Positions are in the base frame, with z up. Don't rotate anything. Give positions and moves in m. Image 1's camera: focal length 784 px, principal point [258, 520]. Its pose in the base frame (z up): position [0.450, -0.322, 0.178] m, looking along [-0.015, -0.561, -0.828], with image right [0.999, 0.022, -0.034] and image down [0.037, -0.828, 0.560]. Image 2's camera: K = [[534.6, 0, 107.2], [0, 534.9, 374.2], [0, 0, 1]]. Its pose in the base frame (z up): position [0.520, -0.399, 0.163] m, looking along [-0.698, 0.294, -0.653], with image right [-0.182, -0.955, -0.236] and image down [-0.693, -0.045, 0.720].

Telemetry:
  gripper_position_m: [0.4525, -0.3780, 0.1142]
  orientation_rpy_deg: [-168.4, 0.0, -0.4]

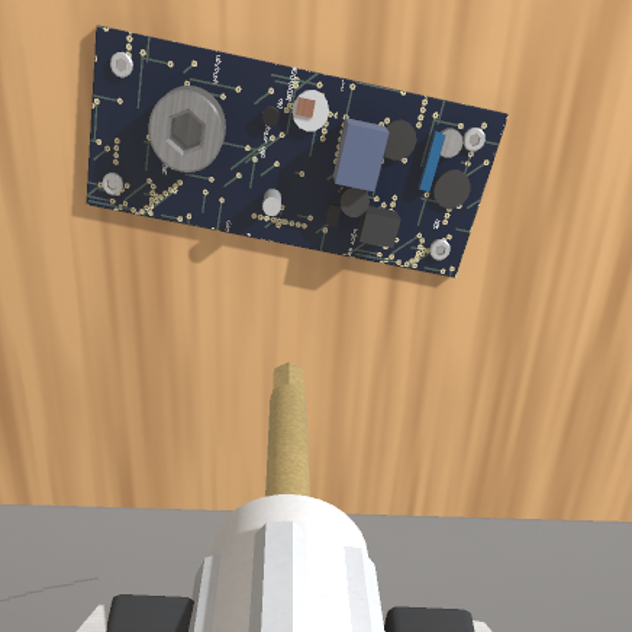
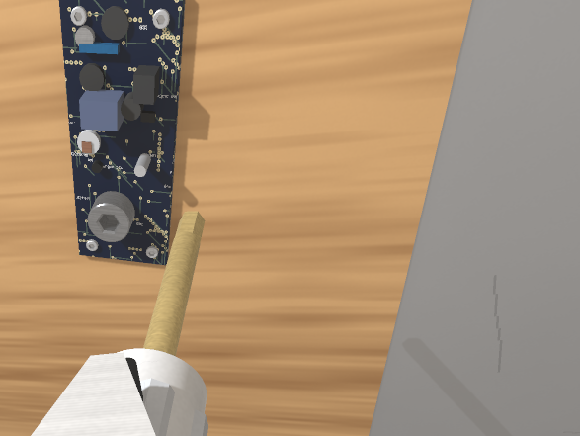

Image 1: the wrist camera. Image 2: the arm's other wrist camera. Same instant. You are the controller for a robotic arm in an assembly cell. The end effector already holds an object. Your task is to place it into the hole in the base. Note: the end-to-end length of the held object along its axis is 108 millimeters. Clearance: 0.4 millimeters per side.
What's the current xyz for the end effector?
[0.4525, -0.3780, 0.1142]
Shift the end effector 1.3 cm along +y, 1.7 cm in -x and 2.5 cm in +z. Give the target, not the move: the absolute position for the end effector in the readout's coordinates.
[0.4355, -0.3650, 0.1392]
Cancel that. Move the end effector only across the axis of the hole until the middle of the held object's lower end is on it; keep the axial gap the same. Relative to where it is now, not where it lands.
[-0.0215, 0.0341, 0.0000]
